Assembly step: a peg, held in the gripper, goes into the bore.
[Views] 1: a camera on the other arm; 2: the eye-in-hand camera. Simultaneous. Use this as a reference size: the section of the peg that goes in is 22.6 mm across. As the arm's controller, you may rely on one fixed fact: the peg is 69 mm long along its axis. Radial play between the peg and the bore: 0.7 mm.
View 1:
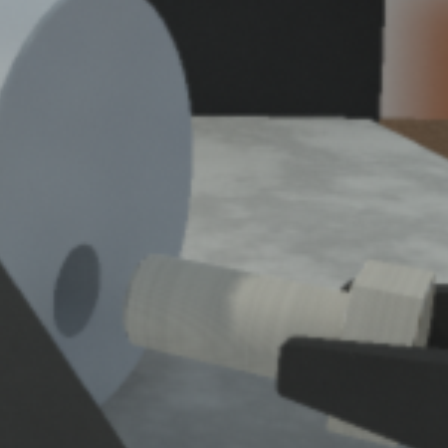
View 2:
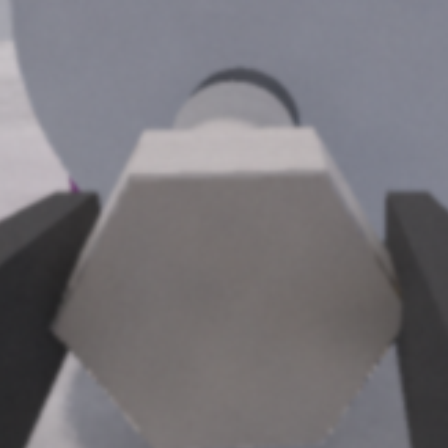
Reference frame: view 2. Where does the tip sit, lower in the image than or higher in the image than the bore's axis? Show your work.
Tip at (234, 140), bore at (241, 126)
Gap along the axis ≈ 17.2 mm
Pushed straight in, it lands at (239, 118)
Its miss has a component of 8.2 px up in the image
Scale that way ≈ 4.84 px/mm
Offset = 8.2 / 4.84 = 1.7 mm
Answer: higher

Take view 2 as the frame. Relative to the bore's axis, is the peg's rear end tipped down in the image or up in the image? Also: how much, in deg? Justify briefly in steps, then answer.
Tip at (234, 140)
50 mm back along its center line: (234, 251)
If it were straight, that would be at (208, 239)
The difference has a component of 12.6 px down in the image
At about 7.18 px/mm, that's 12.6 / 7.18 = 1.8 mm
Its rear end leans asin(1.8 / 50) = 2° that way, so its tip points up in the image
Answer: down, 2 degrees

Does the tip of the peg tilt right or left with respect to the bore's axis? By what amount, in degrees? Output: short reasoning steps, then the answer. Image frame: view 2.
Tip at (234, 140)
50 mm back along its center line: (234, 251)
If it were straight, that would be at (208, 239)
The difference has a component of 25.2 px right
At about 7.74 px/mm, that's 25.2 / 7.74 = 3.3 mm
Its rear end leans asin(3.3 / 50) = 4° that way, so its tip points left
Answer: left, 4 degrees

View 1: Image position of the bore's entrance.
(77, 290)

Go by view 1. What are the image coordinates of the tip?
(138, 297)

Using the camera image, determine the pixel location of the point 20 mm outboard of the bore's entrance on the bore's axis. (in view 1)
(148, 305)

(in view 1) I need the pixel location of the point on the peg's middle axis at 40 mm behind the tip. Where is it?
(296, 332)

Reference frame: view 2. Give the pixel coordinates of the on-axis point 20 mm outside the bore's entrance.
(235, 153)

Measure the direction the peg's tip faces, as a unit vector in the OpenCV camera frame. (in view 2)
[-0.09, -0.41, 0.91]

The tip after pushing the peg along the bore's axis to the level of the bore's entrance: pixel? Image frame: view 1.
(77, 284)

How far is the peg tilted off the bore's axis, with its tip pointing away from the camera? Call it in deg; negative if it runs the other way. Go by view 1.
-4

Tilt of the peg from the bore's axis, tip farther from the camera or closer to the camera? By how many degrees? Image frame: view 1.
closer, 4 degrees
